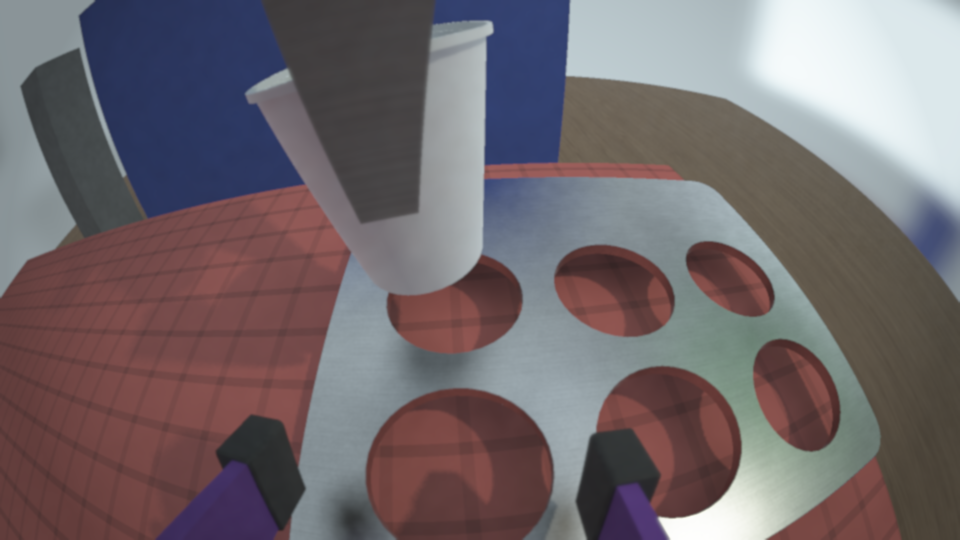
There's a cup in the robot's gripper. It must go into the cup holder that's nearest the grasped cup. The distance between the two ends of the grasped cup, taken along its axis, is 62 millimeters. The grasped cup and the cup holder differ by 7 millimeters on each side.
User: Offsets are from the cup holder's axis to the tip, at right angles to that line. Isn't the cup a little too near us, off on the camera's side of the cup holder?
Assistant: Yes
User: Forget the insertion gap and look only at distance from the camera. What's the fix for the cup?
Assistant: Move it away from the camera.
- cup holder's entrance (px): (454, 295)
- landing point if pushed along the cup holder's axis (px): (432, 305)
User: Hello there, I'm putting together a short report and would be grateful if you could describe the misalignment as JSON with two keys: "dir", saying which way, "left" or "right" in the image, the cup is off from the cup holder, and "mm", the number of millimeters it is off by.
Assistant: {"dir": "left", "mm": 8.4}
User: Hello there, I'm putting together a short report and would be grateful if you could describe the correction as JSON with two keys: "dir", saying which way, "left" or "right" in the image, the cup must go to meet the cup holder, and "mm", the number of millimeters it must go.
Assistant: {"dir": "right", "mm": 8.4}
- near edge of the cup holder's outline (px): (464, 352)
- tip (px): (423, 249)
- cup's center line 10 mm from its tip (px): (415, 224)
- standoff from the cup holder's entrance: 26.4 mm
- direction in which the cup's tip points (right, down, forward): [0.13, 0.71, 0.70]
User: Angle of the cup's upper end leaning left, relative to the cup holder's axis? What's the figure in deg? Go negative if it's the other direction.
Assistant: 6
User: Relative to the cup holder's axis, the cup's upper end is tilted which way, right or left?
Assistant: left
